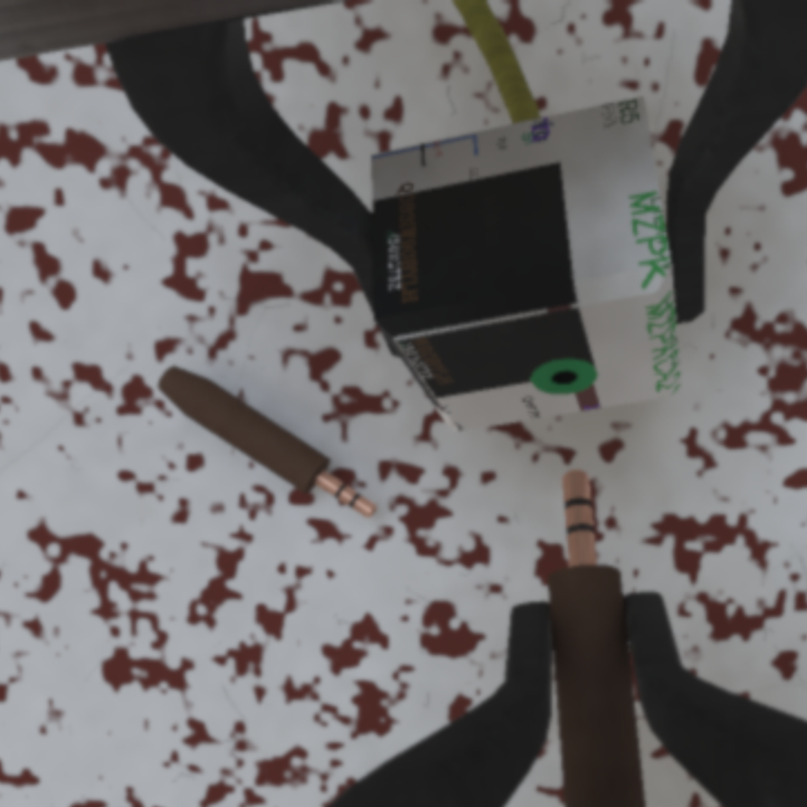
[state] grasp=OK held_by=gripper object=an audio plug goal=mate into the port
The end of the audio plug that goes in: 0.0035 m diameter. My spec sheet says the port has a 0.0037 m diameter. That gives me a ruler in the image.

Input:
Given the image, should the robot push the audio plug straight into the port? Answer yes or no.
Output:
Yes. It's lined up and straight, so push it straight in.
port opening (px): [564, 377]
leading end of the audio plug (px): [574, 473]
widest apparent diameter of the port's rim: 27 px
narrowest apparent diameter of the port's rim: 14 px
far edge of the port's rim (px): [565, 384]
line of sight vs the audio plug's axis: 66 deg
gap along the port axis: 14.4 mm
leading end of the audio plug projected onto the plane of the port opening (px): [564, 377]
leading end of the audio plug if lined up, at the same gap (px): [574, 473]
